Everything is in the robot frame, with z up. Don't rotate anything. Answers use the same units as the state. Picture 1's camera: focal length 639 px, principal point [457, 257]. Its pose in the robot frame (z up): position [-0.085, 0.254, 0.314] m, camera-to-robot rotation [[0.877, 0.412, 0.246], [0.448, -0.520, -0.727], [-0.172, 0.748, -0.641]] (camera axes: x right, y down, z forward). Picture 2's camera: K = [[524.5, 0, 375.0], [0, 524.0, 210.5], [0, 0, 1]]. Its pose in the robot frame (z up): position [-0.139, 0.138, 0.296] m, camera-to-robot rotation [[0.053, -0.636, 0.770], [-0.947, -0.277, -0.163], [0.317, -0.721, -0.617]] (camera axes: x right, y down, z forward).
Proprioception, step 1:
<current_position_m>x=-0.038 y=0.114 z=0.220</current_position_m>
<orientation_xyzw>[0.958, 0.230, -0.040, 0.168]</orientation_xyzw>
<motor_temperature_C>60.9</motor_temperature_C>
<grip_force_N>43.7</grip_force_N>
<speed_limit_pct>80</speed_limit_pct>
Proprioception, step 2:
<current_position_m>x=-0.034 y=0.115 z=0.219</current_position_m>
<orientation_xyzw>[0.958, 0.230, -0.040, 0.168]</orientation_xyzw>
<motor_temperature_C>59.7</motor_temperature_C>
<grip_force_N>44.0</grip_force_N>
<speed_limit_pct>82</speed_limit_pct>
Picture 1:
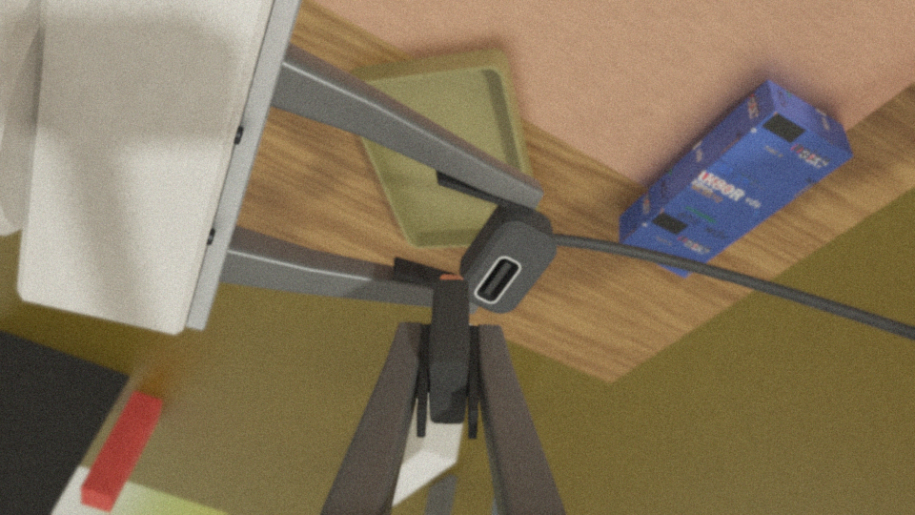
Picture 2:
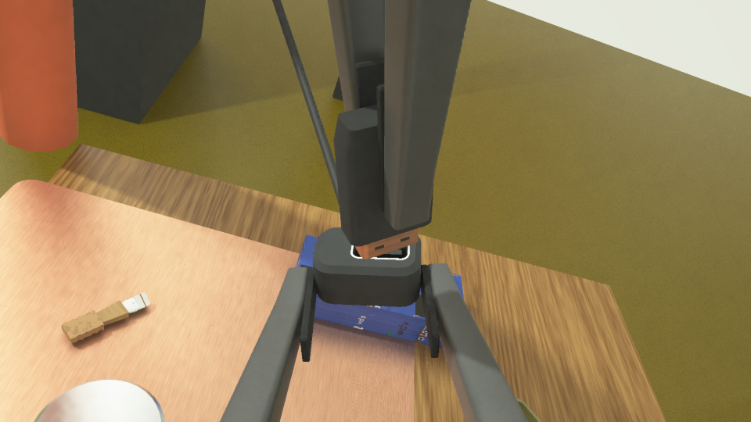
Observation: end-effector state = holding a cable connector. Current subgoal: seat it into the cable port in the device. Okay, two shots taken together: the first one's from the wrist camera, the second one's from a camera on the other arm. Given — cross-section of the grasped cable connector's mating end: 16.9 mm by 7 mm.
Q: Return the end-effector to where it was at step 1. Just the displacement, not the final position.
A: x=-0.004 y=-0.001 z=0.001
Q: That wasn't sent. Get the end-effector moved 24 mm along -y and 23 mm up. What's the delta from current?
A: x=0.000 y=-0.024 z=0.023
